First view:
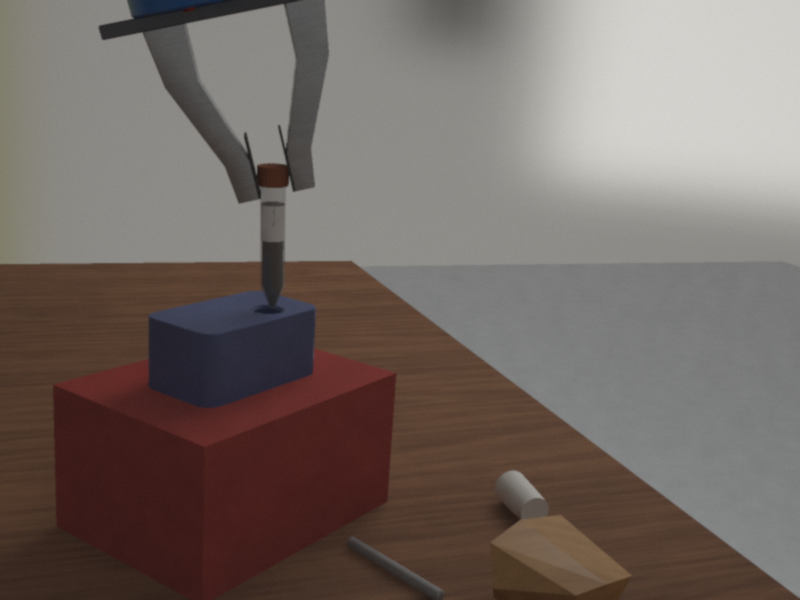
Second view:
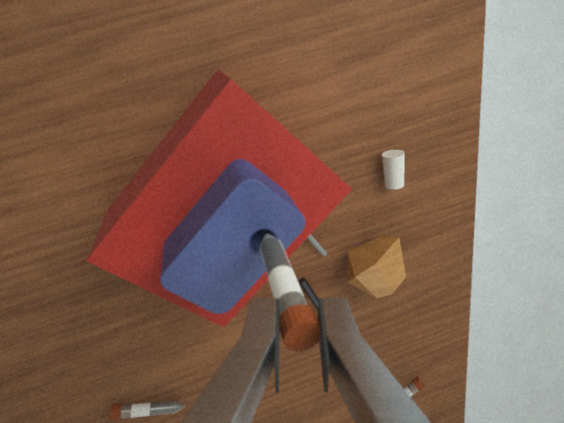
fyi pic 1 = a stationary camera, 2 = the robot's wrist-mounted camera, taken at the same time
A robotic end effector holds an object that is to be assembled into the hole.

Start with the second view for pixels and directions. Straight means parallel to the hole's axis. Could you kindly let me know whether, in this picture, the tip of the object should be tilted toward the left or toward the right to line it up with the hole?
The tip should be tilted toward the left.

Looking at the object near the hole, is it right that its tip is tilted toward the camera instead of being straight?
Yes

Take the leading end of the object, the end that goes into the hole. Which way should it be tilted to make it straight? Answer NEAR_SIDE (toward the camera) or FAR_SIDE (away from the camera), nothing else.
FAR_SIDE

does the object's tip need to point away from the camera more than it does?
yes

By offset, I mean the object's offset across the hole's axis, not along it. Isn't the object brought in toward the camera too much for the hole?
Yes

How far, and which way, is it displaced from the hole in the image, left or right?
3.0 mm right

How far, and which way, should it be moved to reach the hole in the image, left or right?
3.0 mm left

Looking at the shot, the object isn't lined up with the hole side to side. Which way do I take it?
Left
